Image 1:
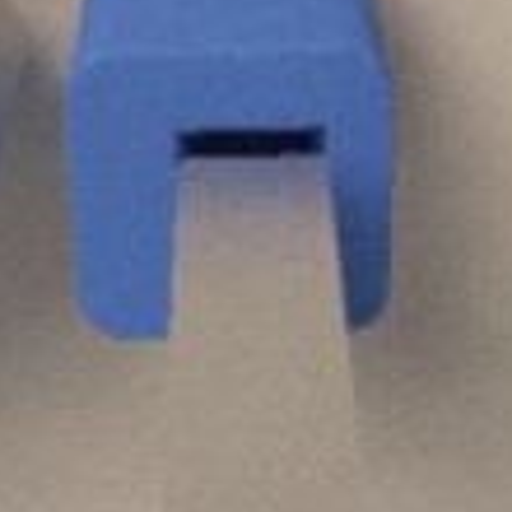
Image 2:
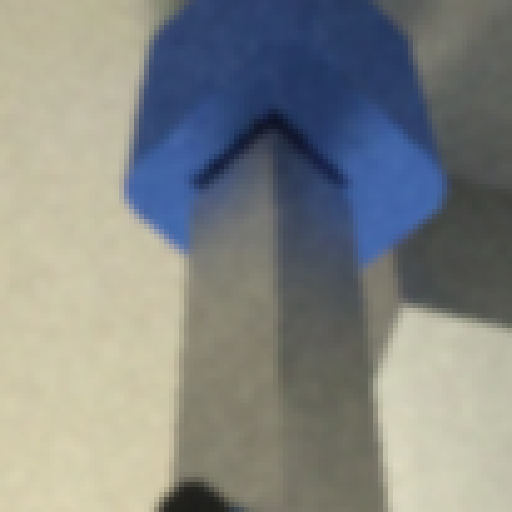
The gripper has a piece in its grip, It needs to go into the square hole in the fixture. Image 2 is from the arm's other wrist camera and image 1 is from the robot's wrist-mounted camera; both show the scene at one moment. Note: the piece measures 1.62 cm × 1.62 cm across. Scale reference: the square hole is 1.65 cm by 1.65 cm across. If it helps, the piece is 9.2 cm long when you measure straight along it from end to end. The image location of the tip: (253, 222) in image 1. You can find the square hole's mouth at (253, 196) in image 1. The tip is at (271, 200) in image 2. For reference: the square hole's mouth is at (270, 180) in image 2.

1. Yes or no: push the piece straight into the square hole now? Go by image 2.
Yes. It's lined up and straight, so push it straight in.
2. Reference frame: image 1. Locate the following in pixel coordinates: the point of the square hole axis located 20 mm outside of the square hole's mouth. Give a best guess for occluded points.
(256, 283)
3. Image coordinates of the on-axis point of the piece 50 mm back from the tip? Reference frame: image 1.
(262, 489)
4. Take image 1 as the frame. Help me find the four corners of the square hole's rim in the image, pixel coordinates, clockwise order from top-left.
(179, 134), (325, 130), (324, 257), (184, 260)
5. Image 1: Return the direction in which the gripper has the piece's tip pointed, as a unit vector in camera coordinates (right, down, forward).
[-0.03, -0.63, 0.77]
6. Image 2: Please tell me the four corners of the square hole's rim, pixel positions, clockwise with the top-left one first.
(191, 180), (271, 108), (350, 180), (270, 248)
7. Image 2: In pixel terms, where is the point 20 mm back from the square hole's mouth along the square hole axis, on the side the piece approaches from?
(272, 249)
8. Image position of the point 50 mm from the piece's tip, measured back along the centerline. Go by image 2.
(277, 413)
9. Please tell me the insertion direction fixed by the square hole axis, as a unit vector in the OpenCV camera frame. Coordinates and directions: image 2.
[-0.03, -0.63, 0.77]
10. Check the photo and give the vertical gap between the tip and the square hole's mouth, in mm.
6.2 mm
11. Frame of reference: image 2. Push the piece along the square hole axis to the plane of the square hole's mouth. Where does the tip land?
(271, 180)
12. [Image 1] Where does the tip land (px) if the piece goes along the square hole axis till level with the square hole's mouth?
(253, 196)
